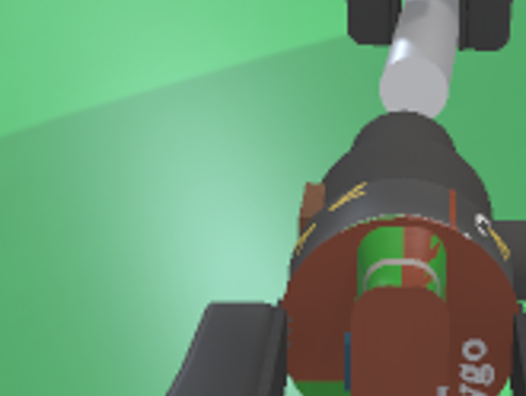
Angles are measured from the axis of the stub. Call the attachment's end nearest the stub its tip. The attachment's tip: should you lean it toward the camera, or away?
toward

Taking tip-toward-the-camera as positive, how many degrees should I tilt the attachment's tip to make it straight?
5.8 degrees

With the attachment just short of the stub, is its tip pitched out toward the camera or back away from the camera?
Back away from the camera

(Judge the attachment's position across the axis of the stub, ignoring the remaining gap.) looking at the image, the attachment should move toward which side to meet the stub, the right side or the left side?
the left side

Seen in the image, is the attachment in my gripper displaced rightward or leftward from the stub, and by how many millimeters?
Rightward, 0.8 mm

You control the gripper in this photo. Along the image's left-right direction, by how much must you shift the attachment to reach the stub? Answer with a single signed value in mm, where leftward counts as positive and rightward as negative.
+0.8 mm

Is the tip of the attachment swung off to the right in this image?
No.

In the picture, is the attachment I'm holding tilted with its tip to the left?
Yes

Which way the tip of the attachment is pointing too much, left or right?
It points too much to the left.

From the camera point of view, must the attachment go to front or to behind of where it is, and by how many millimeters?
To front, 2.0 mm
